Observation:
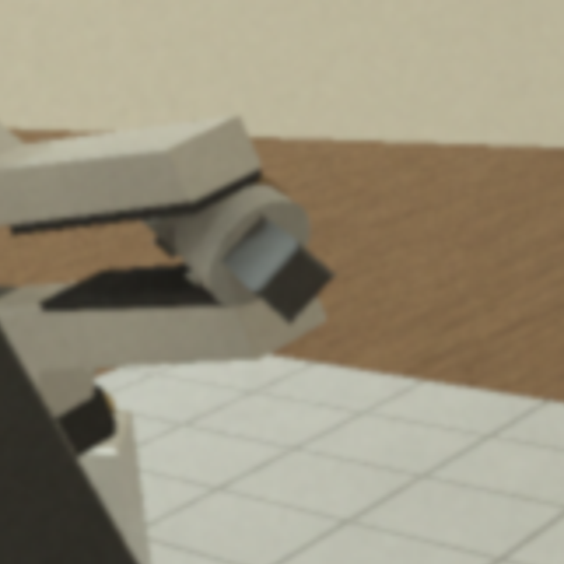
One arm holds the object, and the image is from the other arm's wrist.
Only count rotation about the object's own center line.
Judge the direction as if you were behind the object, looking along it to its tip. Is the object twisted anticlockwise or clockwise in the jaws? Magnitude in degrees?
clockwise, 27 deg
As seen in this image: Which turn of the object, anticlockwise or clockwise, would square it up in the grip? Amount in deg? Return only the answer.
clockwise, 27 deg
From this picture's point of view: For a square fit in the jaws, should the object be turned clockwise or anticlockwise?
clockwise
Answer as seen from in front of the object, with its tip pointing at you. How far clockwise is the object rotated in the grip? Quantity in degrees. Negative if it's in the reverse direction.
-27
